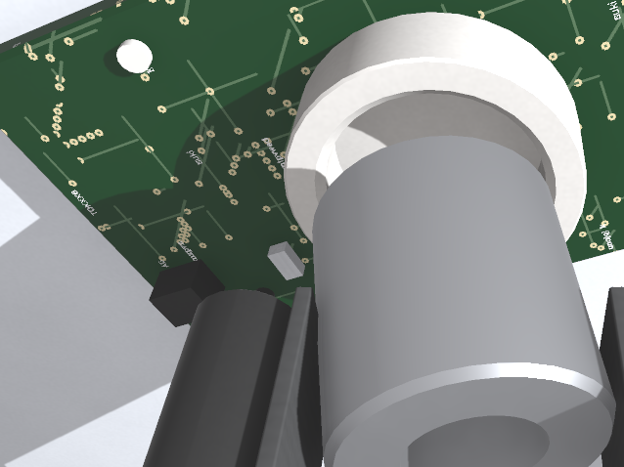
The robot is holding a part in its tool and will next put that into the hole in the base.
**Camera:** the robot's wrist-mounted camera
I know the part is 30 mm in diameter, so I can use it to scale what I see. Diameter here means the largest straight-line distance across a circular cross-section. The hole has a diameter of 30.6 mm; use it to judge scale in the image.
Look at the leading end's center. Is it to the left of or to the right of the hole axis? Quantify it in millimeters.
right, 0.2 mm
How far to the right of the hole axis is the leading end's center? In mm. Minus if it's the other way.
+0.2
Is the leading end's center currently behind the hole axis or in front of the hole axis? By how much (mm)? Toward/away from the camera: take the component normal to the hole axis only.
in front, 4.2 mm
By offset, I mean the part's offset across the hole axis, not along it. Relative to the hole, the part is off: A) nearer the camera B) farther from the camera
A
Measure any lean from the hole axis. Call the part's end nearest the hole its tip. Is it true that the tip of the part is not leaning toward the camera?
No
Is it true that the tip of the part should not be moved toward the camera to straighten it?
Yes
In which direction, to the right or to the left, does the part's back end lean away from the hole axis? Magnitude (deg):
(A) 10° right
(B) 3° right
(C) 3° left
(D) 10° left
A
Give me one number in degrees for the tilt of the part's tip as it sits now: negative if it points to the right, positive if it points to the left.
+10°
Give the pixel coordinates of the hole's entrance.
(435, 195)
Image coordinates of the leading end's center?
(435, 229)
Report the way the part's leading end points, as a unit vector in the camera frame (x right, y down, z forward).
[-0.17, -0.77, 0.61]
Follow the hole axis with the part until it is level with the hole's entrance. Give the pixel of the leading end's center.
(438, 171)
